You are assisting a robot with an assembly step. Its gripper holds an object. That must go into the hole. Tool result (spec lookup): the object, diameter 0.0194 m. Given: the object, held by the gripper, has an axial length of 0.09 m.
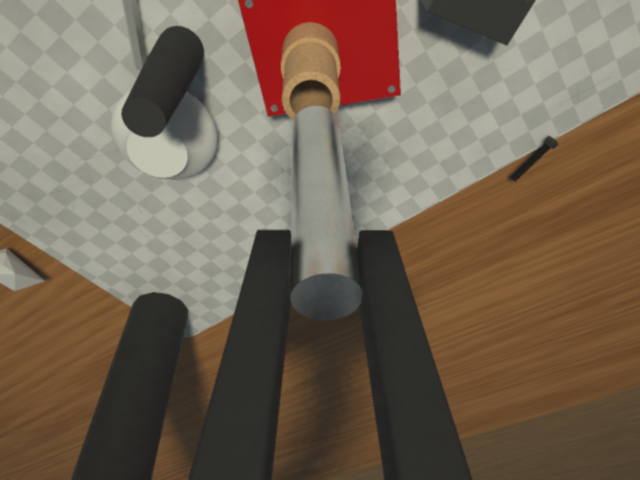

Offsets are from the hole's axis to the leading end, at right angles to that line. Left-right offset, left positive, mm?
-1.7 mm
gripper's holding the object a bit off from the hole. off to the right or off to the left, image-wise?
to the right
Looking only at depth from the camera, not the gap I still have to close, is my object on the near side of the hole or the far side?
It's on the near side.
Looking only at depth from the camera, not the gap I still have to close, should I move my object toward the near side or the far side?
Toward the far side.
